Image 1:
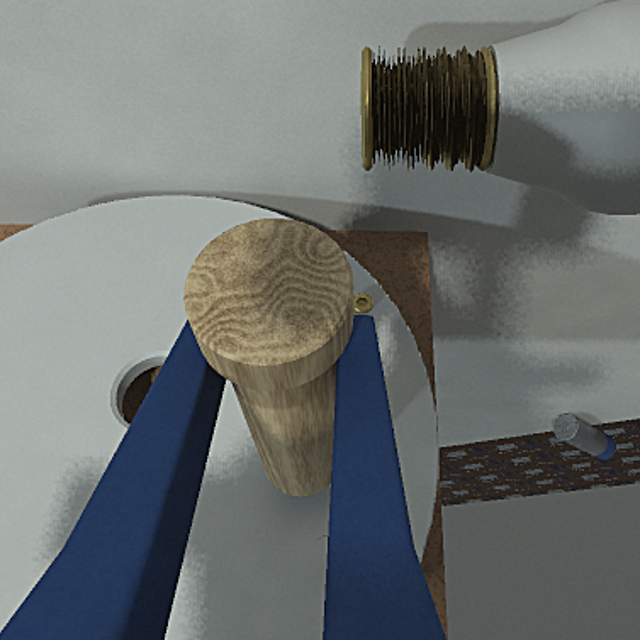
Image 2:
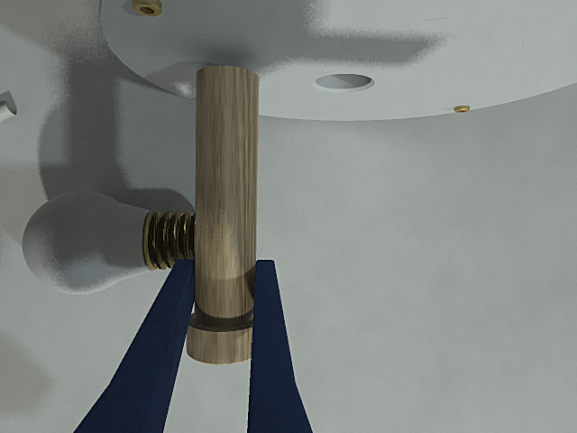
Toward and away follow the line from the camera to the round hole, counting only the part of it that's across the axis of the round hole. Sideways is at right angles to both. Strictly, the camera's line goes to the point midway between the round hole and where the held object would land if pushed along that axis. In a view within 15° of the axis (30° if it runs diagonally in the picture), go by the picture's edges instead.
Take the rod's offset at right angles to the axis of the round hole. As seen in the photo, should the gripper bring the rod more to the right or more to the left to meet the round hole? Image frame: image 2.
It should bring it more to the right.
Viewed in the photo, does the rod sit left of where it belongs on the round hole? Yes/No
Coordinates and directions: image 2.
Yes
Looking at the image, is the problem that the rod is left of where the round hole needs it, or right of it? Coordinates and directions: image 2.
It's left of it.
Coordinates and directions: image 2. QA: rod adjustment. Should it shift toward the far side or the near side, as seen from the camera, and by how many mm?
Far side, 19 mm
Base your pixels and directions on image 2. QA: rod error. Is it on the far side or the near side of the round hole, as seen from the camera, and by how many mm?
Near side, 19 mm
